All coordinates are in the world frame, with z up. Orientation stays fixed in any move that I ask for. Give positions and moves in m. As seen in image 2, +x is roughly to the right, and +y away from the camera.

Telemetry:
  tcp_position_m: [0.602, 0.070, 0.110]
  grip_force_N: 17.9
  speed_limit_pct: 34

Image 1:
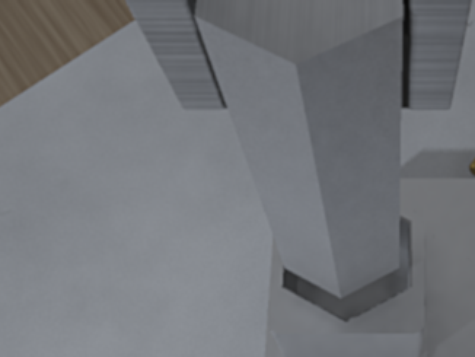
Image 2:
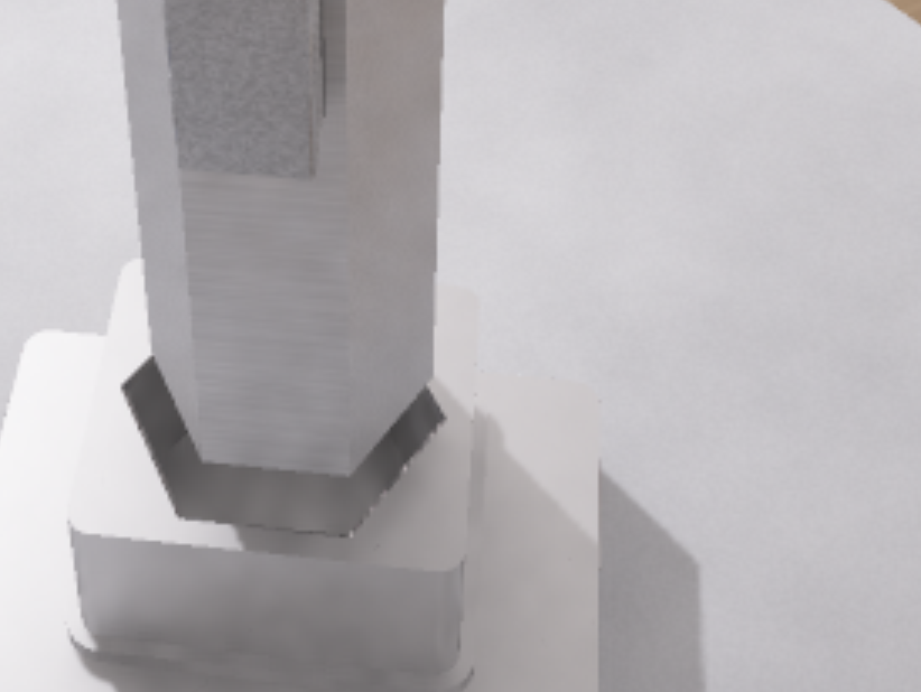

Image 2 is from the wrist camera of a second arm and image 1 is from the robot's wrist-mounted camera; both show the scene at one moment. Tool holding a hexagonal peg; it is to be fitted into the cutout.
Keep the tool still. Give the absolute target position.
[0.602, 0.070, 0.110]

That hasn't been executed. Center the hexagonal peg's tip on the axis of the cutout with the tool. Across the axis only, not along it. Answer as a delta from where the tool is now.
[-0.001, -0.001, 0.000]
